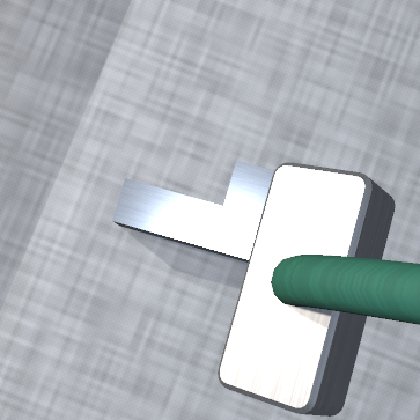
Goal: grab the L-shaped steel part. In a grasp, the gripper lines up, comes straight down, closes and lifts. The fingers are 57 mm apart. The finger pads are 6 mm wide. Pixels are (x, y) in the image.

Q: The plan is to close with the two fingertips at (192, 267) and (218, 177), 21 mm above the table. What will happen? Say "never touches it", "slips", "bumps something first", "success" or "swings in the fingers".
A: success
